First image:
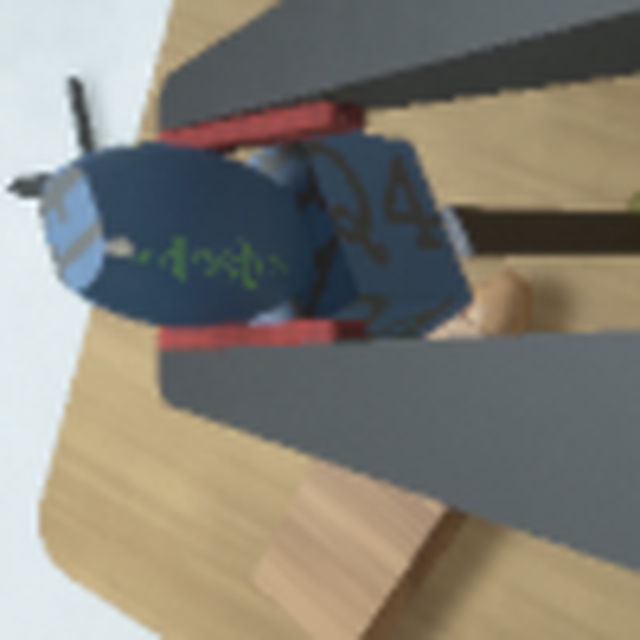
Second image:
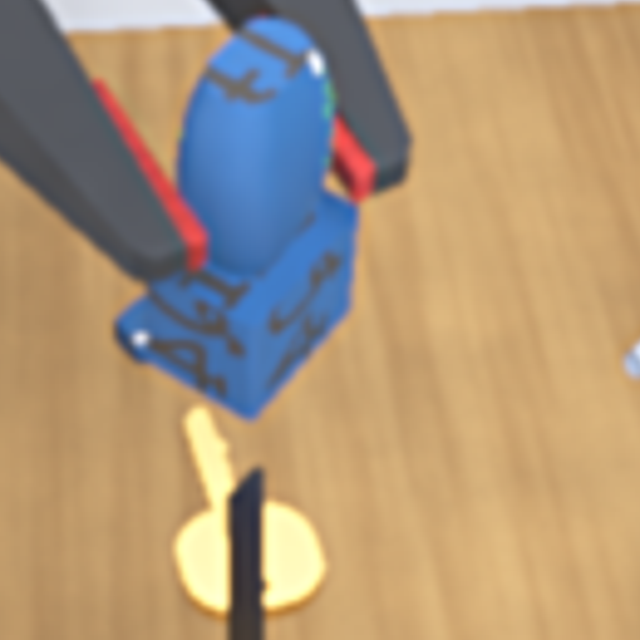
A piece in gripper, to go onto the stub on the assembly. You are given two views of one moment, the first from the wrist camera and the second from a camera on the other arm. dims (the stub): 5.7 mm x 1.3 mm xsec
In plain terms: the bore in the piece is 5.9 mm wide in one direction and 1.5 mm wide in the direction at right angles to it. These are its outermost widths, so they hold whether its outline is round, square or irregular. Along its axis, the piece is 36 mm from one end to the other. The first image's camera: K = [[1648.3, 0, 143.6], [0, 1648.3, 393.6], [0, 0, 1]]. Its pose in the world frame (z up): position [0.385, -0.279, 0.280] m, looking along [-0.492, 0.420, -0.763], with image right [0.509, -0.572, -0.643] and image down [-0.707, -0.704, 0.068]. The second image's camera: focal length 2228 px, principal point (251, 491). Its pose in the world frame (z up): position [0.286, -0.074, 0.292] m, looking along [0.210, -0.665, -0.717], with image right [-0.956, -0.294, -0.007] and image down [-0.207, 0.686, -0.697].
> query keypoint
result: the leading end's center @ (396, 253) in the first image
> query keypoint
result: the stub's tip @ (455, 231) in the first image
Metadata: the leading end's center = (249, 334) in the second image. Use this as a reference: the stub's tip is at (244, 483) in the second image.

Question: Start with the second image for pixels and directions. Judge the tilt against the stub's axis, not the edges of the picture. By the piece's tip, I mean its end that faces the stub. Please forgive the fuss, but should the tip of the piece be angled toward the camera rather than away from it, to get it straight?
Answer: Yes
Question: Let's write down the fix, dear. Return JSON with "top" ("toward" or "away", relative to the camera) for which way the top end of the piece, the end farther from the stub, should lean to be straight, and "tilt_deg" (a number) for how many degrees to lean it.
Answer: {"top": "away", "tilt_deg": 11}
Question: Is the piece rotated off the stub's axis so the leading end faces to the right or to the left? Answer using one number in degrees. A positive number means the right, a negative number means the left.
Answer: -1
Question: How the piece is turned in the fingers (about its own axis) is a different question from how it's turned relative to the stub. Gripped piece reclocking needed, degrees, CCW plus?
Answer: -26°
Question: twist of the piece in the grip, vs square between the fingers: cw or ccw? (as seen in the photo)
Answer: ccw
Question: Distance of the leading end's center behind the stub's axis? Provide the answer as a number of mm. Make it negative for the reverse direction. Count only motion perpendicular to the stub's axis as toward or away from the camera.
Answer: 3.7
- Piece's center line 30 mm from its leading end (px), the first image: (133, 232)
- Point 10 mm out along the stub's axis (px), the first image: (401, 230)
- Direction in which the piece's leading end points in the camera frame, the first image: [0.77, 0.00, 0.63]
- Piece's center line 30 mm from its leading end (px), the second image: (256, 113)
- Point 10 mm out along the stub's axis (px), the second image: (243, 409)
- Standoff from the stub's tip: 16.0 mm
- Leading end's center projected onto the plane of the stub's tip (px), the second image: (250, 456)
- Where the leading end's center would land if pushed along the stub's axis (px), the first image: (484, 252)
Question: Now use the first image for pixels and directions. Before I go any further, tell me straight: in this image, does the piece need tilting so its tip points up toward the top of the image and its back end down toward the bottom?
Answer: Yes
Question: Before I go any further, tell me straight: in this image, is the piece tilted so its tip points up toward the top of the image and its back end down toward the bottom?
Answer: No
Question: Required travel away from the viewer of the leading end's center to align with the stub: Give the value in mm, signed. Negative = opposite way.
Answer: 3.1
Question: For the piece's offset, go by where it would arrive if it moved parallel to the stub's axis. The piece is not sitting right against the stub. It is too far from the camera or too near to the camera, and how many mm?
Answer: Too near to the camera, by 3.1 mm.
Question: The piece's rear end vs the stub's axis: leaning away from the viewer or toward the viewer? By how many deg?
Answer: Away, 11 deg
